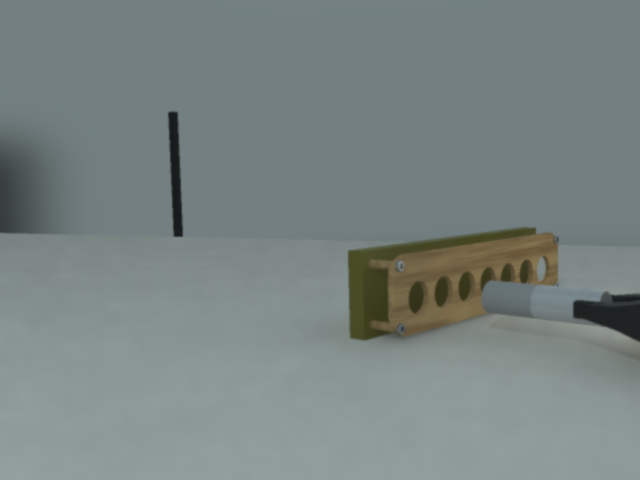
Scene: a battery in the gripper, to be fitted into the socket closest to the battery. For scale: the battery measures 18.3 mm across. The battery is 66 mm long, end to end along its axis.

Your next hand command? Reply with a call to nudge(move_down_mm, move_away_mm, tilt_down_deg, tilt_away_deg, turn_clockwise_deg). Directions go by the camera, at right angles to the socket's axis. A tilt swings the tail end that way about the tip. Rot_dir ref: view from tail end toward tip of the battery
nudge(0.0, -0.4, 0, 0, 0)
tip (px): x=489, y=296
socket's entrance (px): x=443, y=292
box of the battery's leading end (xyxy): [481, 280, 498, 313]
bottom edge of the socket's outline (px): x=442, y=308
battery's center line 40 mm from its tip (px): x=557, y=303
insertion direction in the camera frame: [-0.71, -0.04, 0.70]
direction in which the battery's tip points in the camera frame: [-0.71, -0.04, 0.70]
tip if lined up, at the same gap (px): x=489, y=296
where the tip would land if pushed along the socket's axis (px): x=444, y=292
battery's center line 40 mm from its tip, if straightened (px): x=557, y=303
